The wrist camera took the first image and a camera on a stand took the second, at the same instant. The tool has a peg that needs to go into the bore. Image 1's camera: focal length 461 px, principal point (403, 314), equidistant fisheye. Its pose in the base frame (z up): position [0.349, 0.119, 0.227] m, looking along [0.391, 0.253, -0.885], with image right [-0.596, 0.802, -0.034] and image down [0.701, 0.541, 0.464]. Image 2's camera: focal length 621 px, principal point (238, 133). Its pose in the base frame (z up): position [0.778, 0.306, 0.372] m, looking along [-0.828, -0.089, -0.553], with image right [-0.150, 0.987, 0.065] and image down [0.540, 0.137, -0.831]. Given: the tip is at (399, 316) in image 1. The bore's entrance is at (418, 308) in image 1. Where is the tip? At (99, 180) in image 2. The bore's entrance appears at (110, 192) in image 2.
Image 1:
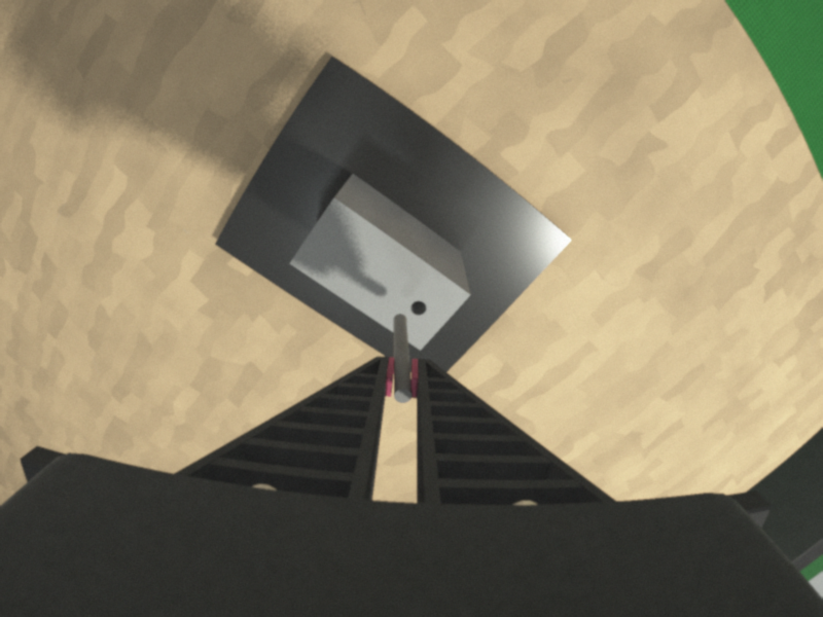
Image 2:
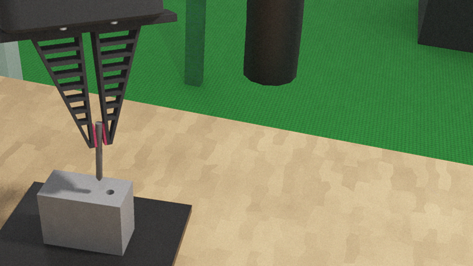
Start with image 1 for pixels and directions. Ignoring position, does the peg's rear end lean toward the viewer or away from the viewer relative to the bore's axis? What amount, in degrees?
2 degrees toward
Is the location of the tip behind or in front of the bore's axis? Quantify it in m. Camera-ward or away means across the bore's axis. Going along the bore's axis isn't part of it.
0.0022 m in front
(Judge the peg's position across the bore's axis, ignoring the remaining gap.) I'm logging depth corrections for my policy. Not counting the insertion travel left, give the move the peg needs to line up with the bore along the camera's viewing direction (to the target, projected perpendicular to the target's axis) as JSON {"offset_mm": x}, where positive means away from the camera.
{"offset_mm": 2.2}
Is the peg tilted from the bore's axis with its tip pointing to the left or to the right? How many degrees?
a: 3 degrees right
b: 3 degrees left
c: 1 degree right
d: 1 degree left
b
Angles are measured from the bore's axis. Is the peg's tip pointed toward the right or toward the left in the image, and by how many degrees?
Toward the left, 3°
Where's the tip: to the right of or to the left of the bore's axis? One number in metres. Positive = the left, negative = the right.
0.0072
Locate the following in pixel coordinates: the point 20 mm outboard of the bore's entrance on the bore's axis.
(418, 332)
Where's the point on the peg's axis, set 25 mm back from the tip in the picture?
(401, 349)
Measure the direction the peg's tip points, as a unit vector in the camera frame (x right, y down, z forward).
[-0.02, -0.44, 0.90]
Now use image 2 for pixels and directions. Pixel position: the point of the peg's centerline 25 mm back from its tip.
(99, 153)
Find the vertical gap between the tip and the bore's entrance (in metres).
0.0120
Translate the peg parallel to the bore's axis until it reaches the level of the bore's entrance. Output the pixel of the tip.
(100, 192)
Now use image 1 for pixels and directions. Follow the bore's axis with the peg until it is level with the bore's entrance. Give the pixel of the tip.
(401, 302)
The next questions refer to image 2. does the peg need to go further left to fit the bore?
no
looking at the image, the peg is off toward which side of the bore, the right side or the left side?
the left side
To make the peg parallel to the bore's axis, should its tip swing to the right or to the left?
Right
